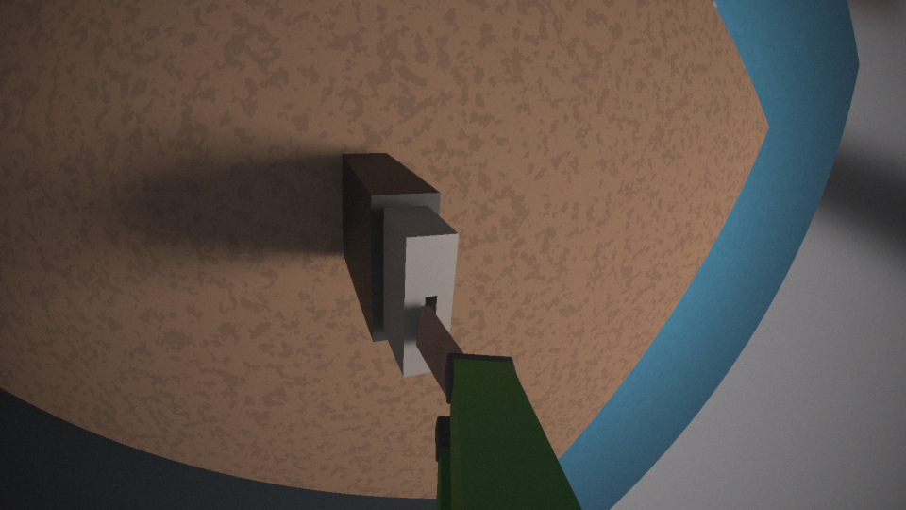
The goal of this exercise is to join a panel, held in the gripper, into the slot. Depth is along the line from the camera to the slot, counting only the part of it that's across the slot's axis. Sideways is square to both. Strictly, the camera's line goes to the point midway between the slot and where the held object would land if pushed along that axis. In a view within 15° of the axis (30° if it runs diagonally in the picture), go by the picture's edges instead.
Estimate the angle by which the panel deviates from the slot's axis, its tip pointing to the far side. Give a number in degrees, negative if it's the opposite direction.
-1.3

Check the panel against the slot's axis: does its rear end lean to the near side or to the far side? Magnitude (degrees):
far side, 1.3 deg

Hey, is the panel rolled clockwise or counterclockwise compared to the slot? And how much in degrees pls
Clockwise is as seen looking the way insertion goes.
clockwise, 3.6 deg

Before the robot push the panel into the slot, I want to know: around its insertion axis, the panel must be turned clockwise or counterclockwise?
Counterclockwise

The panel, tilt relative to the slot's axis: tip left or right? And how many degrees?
left, 1.6 deg
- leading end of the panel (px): (422, 325)
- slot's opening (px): (430, 318)
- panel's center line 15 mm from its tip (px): (436, 348)
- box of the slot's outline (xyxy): [423, 295, 437, 339]
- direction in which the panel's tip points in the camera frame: [-0.41, -0.40, 0.82]
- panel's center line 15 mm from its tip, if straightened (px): (435, 348)
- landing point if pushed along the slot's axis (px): (421, 323)
